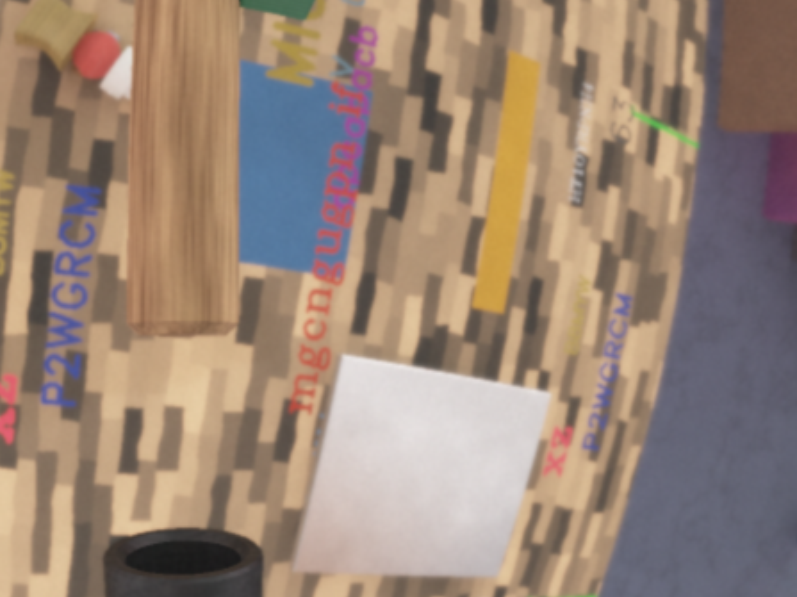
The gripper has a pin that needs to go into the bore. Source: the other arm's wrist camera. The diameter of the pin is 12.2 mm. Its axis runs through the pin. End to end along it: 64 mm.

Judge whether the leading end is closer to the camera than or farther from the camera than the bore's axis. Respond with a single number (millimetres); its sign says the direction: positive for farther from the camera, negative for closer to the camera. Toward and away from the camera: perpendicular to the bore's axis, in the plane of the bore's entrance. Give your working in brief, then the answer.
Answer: Leading end at (182, 335), bore at (182, 550)
Gap along the axis ≈ 24.2 mm
Pushed straight in, it lands at (186, 548)
Its miss has a component of 1.7 px farther from the camera
Scale that way ≈ 2.89 px/mm
Offset = 1.7 / 2.89 = 0.6 mm
=> 0.6

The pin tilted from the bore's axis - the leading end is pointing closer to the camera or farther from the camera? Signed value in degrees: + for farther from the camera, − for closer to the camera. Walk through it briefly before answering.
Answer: Leading end at (182, 335)
30 mm back along its center line: (185, 73)
If it were straight, that would be at (181, 68)
The difference has a component of 5.3 px farther from the camera
At about 2.82 px/mm, that's 5.3 / 2.82 = 1.9 mm
Its back end leans asin(1.9 / 30) = 4° that way, so its leading end points closer to the camera
=> -4
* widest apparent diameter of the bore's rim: 116 px
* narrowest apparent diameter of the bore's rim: 38 px
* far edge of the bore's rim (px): (182, 532)
